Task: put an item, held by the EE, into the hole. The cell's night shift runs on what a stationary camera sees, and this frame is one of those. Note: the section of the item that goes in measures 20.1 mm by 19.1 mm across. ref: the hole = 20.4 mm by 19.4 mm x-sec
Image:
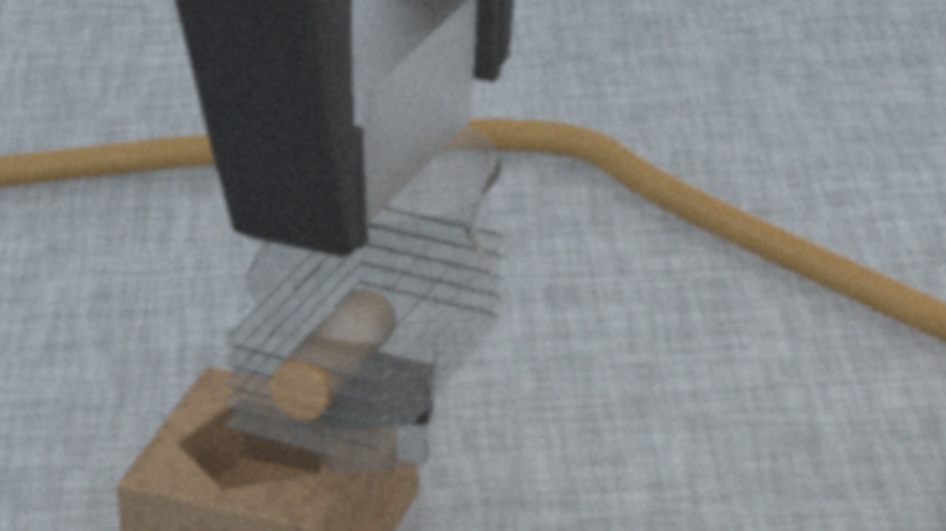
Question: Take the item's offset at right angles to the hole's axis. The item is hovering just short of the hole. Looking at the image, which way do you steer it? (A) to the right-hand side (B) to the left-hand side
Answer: B

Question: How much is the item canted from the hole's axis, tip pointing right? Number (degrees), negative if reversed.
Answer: -5

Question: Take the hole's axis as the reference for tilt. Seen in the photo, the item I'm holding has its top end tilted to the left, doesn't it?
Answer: No

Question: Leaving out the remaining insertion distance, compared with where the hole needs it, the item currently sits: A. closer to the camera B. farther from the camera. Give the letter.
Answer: A

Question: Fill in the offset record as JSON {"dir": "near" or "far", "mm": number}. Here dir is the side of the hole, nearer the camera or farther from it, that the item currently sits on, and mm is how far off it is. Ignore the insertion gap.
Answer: {"dir": "near", "mm": 1.9}

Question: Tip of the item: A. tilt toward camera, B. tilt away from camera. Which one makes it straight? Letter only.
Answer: B

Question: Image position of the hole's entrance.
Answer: (256, 442)

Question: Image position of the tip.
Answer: (364, 436)

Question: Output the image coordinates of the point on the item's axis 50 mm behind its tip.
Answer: (377, 91)

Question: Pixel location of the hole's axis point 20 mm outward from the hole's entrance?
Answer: (246, 316)

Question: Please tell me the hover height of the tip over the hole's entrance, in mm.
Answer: 1.2 mm

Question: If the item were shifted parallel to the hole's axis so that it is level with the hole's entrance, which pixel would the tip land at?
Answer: (365, 444)

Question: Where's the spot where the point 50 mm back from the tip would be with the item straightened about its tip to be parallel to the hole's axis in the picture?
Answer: (345, 106)
